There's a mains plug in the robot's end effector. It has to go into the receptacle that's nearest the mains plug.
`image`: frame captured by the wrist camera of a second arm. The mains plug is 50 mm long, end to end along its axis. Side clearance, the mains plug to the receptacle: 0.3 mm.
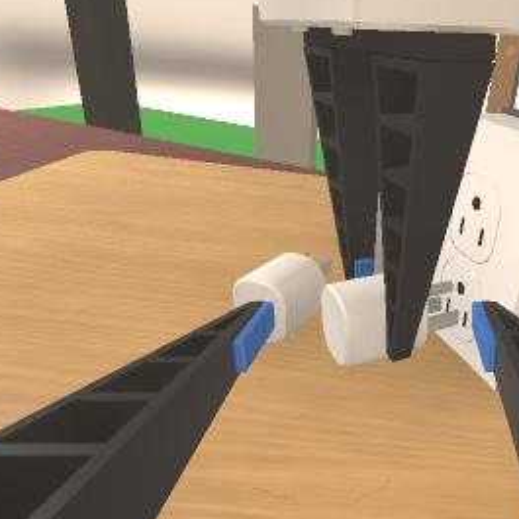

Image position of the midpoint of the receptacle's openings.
(458, 301)

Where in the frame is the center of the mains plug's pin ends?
(450, 299)

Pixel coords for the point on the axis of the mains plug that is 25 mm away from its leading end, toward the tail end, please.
(395, 312)

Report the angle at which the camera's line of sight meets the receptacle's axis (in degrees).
56

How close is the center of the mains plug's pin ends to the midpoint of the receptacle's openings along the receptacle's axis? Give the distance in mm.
4 mm

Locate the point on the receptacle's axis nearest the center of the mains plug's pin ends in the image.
(450, 302)

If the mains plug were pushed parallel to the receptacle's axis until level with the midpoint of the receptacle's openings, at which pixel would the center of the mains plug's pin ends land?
(457, 297)

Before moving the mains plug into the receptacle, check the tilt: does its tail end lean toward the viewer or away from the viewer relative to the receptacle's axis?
Away

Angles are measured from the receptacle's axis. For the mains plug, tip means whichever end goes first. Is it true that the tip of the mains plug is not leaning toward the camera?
No

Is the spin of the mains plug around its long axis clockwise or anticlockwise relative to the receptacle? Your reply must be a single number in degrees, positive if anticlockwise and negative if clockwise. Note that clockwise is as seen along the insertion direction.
2

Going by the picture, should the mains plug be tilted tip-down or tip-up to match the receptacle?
tip-down

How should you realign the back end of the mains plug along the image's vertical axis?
Tilt it up

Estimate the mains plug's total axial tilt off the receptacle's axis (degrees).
5
